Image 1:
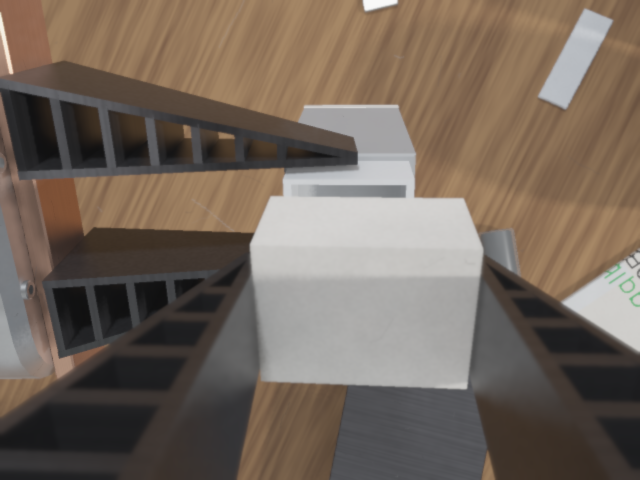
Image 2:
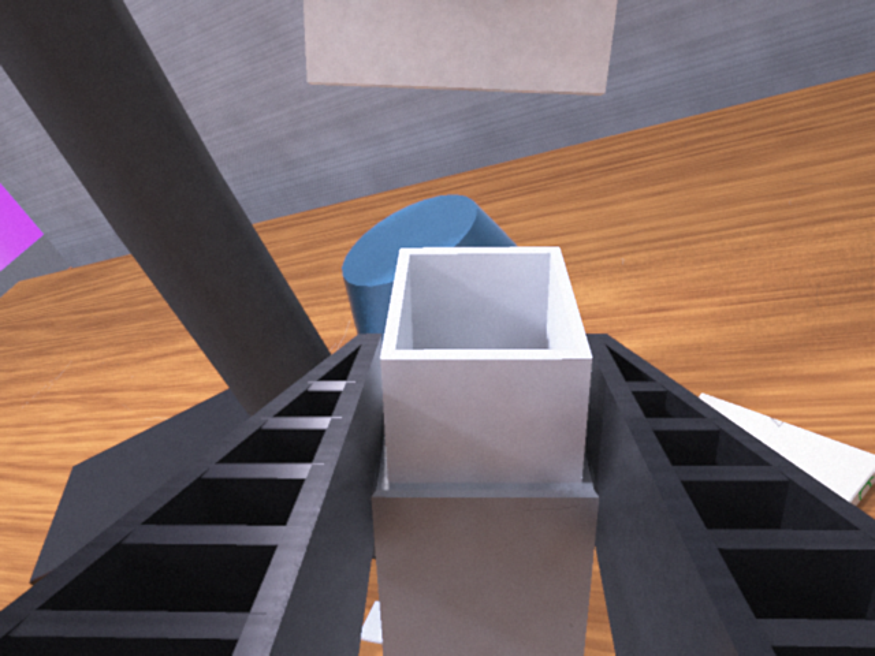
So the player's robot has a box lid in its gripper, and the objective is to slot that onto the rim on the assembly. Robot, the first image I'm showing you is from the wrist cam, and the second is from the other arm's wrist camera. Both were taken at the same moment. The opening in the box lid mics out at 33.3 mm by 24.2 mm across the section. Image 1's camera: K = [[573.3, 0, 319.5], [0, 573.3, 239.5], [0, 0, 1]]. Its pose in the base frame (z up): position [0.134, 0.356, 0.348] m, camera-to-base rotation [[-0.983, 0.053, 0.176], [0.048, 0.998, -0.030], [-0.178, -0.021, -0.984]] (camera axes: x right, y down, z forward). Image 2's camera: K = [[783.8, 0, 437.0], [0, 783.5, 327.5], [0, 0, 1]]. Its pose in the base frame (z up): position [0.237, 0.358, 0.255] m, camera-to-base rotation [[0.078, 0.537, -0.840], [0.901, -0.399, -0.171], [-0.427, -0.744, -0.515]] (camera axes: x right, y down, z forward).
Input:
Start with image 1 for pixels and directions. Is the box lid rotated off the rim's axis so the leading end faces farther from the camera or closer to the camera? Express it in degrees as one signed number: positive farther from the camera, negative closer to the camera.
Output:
-3
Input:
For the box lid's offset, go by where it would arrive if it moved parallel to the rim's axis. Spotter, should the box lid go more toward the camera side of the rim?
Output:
No
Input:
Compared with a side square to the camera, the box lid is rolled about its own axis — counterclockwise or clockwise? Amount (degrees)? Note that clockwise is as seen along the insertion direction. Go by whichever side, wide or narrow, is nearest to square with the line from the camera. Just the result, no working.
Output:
0°
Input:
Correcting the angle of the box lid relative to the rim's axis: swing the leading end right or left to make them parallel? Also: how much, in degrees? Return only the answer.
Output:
Left, 1°
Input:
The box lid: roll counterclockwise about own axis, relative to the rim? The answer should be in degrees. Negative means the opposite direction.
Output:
0
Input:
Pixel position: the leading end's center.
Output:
[364, 260]
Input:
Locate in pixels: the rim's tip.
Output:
[348, 223]
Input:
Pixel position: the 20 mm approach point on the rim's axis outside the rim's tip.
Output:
[347, 256]
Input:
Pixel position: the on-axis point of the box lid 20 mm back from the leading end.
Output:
[363, 315]
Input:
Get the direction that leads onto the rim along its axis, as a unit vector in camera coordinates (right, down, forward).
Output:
[0.06, -0.39, 0.92]
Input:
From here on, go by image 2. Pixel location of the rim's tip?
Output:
[482, 295]
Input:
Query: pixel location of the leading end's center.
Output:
[456, 54]
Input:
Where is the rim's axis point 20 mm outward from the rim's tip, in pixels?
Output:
[483, 138]
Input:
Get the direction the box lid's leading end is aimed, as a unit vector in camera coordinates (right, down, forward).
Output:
[-0.03, 0.87, 0.49]
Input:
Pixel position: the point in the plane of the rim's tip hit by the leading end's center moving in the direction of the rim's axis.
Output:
[458, 283]
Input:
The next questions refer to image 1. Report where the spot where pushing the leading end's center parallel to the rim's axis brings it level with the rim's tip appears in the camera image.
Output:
[363, 211]
